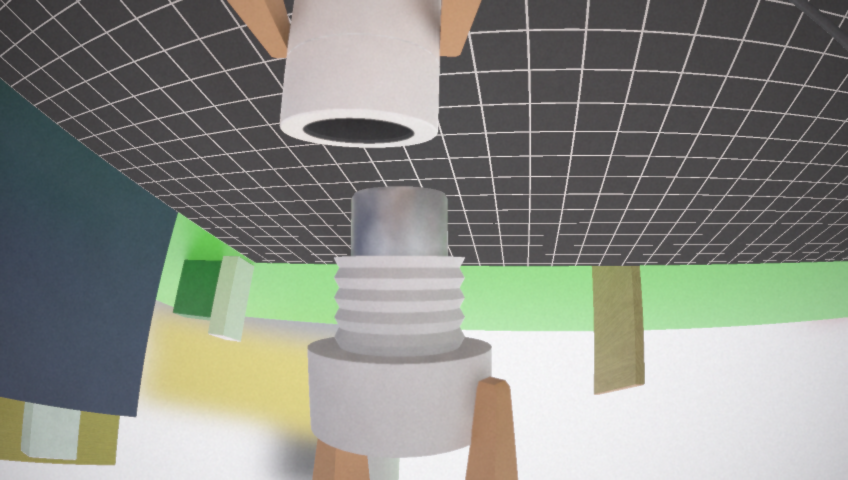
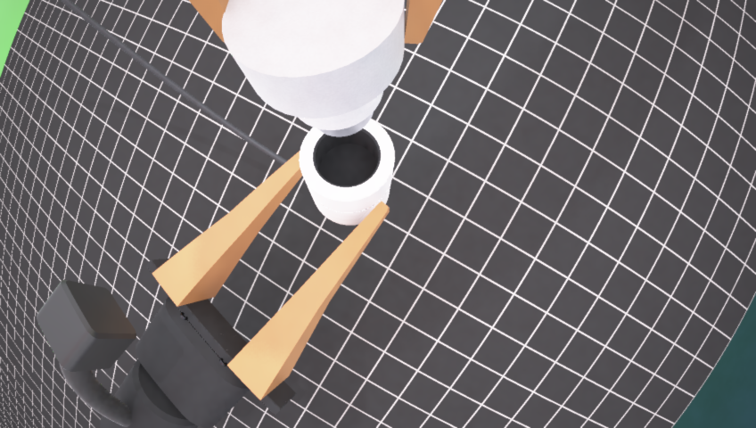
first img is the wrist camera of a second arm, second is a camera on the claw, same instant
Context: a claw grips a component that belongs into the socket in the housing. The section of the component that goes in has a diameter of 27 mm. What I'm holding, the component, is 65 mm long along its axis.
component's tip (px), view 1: (399, 195)
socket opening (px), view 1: (358, 132)
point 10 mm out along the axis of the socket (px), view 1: (356, 169)
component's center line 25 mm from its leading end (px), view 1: (399, 284)
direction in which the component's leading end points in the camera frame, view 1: [0.00, -1.00, 0.07]
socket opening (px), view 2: (346, 155)
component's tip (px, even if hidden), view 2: (341, 108)
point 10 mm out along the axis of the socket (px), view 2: (345, 145)
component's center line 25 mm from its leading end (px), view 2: (332, 76)
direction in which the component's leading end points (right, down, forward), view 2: [0.06, 0.22, 0.97]
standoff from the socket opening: 16 mm
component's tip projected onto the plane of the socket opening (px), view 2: (343, 126)
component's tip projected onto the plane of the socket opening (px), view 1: (401, 140)
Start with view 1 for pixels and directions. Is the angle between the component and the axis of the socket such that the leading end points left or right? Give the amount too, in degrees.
1 degree left
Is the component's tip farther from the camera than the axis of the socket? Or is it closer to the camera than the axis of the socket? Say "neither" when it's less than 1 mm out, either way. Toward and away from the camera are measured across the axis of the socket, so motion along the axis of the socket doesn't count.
farther
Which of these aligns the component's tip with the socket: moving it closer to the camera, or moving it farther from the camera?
closer
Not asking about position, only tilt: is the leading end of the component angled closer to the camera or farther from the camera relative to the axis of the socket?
farther
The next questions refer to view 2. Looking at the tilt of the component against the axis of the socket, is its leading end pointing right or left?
right
